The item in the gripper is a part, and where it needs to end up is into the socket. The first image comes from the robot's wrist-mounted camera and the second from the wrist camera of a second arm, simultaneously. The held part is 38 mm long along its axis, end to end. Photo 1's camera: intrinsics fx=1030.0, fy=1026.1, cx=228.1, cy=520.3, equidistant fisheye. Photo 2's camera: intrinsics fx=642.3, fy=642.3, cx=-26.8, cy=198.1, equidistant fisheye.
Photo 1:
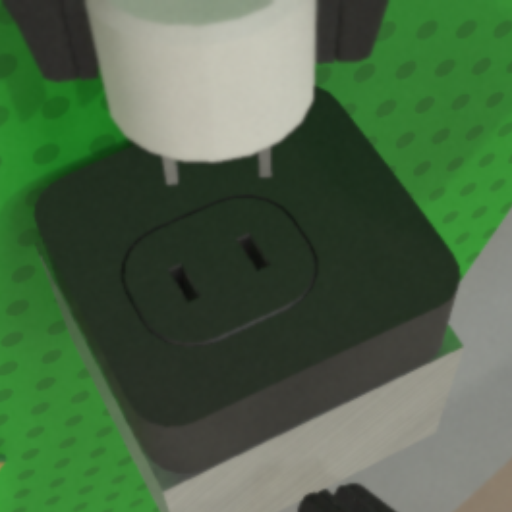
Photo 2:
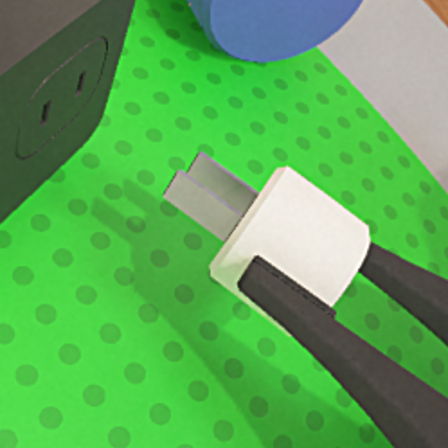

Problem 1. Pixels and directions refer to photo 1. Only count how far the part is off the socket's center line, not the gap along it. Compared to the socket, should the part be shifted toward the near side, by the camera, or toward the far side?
Toward the far side, 2.2 mm.

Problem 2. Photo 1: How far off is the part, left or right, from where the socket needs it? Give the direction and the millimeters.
1.4 mm right

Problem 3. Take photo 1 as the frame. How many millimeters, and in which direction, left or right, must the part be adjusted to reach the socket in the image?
1.4 mm, left

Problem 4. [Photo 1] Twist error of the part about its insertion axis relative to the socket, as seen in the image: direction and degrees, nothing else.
clockwise 23°

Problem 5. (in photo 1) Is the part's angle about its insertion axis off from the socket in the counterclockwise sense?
No.

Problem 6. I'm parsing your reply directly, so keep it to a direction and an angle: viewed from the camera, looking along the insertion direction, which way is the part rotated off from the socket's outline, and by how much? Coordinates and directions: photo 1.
clockwise 23°
